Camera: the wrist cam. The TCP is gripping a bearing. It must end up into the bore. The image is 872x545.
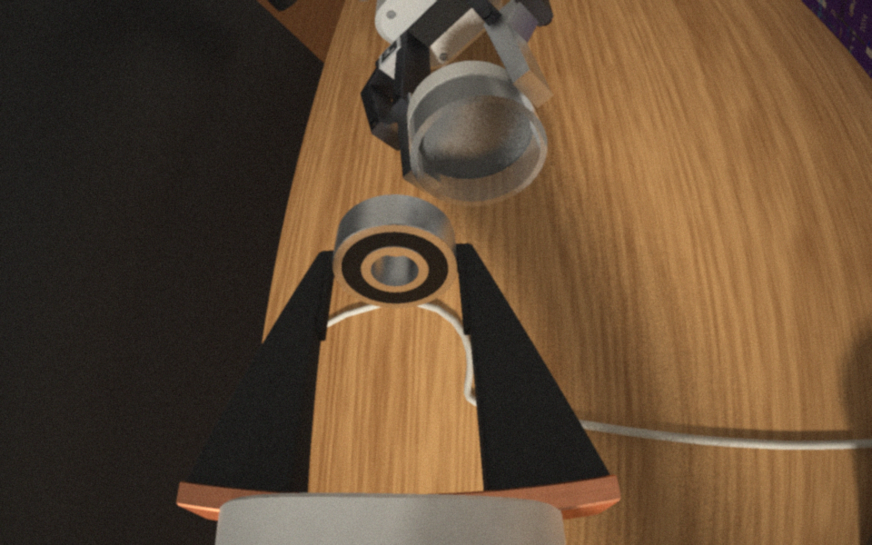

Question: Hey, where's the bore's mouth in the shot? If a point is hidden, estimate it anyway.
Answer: (479, 155)
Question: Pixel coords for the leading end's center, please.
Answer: (395, 240)
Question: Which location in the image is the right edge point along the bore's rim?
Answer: (540, 150)
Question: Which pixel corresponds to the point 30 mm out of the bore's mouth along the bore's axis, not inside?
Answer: (498, 226)
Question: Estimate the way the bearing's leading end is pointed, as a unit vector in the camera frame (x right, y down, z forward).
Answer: [-0.04, -0.75, 0.66]
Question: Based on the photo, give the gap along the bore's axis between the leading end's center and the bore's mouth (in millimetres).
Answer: 12.1
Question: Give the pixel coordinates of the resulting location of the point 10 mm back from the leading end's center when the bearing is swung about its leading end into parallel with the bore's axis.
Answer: (396, 265)
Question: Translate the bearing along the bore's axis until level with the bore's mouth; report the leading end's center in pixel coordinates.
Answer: (394, 214)
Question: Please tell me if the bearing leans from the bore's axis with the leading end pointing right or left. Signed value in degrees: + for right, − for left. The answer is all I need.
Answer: 2
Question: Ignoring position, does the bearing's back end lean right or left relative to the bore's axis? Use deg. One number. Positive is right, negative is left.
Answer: -2
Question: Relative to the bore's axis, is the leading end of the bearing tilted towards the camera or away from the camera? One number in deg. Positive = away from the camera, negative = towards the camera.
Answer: 3
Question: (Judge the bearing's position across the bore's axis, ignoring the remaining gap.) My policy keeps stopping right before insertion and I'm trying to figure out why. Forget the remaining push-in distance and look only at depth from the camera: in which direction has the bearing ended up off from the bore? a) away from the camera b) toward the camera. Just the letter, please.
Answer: a
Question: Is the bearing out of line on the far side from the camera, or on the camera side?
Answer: On the far side from the camera, 19.8 mm.
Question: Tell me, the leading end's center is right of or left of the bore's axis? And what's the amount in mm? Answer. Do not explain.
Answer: 29.2 mm left
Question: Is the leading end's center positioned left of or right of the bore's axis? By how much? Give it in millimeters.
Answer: 29.2 mm left
